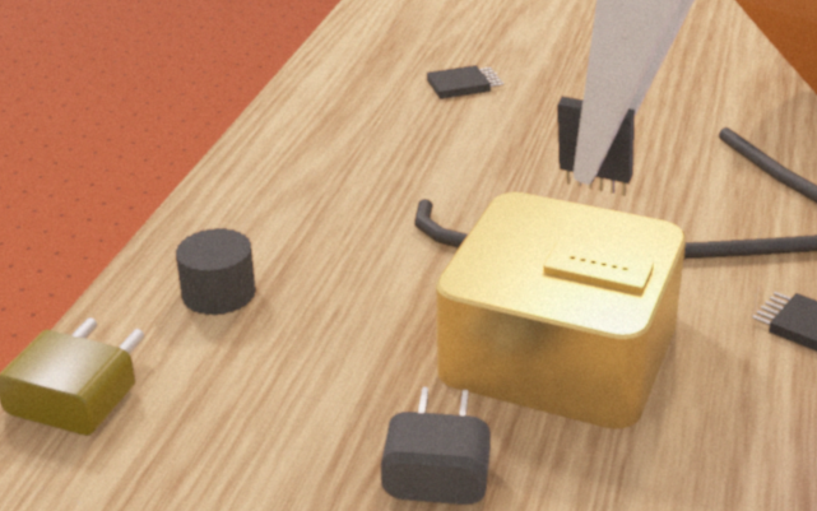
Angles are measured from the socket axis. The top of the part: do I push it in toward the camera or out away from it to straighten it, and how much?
Out away from the camera, 13 degrees

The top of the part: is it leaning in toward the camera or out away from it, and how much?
In toward the camera, 13 degrees

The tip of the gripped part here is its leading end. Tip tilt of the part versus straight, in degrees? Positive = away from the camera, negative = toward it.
+13°

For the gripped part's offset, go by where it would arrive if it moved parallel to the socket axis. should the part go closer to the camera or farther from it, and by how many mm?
farther from the camera, 8.3 mm

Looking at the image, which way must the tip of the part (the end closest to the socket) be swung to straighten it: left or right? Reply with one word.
left

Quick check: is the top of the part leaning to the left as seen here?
Yes.

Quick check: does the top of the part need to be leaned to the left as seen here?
No.

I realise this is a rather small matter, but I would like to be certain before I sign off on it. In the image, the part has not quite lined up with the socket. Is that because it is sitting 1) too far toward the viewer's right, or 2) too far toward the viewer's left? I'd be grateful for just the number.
2

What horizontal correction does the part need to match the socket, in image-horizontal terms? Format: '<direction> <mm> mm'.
right 2.4 mm

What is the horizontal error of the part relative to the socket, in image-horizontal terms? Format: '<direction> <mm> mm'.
left 2.4 mm
